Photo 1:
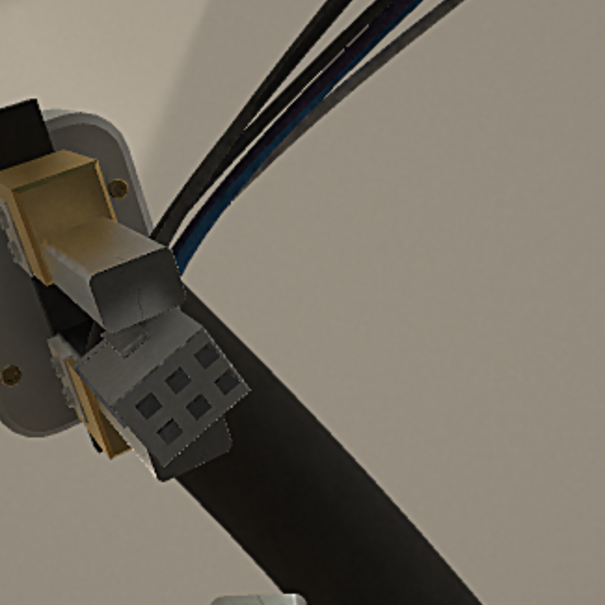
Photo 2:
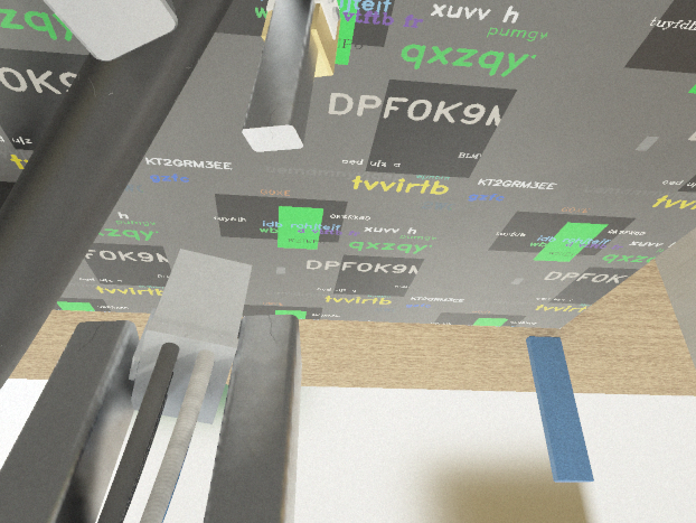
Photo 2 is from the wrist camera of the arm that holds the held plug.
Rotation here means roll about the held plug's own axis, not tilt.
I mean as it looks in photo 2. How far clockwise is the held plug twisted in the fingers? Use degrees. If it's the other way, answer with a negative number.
19

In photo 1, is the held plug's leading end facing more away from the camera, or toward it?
toward

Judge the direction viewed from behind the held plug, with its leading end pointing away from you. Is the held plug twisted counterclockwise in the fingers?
no

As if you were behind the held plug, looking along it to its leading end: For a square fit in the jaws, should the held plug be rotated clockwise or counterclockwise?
counterclockwise
